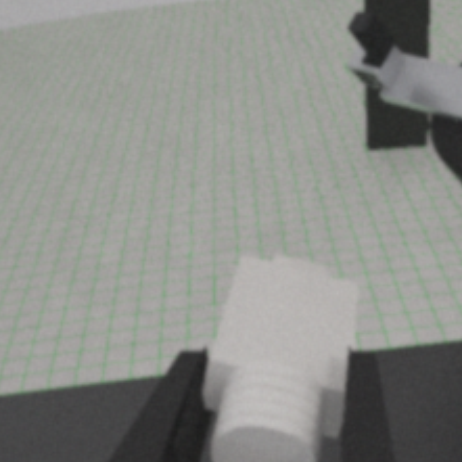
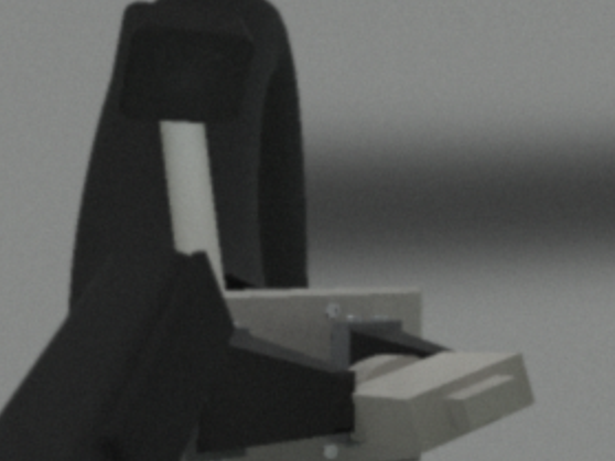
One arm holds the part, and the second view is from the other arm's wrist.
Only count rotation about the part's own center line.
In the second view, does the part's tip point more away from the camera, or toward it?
Toward
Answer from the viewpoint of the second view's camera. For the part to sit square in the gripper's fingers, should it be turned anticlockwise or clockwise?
Clockwise
